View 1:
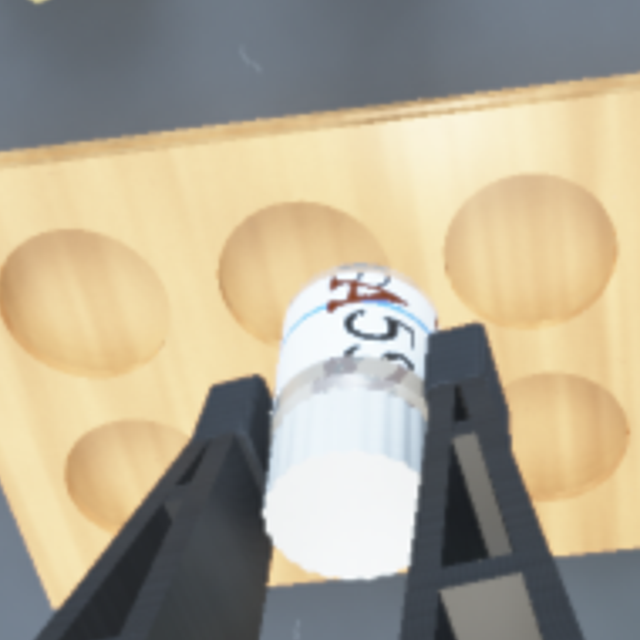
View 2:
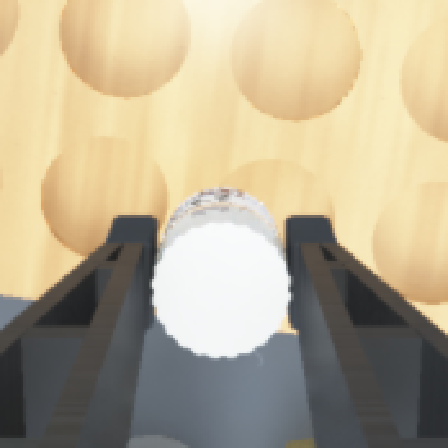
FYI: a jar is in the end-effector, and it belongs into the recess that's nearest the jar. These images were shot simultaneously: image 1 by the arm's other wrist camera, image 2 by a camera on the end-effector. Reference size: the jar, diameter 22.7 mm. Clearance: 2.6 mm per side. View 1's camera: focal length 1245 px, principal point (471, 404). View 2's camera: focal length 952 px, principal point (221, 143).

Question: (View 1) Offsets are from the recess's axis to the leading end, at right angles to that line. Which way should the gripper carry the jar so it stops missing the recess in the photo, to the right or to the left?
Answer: It should carry it to the left.

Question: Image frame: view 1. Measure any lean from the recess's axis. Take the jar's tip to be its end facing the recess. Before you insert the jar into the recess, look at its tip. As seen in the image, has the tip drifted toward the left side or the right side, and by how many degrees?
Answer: The left side, 2 degrees

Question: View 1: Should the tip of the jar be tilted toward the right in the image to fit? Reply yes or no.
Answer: yes

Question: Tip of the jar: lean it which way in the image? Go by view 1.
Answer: Right

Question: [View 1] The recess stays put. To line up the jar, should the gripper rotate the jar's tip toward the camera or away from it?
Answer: Rotate the tip 4° away from the camera.

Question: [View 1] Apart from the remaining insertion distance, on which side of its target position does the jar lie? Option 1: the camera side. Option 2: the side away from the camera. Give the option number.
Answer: 1
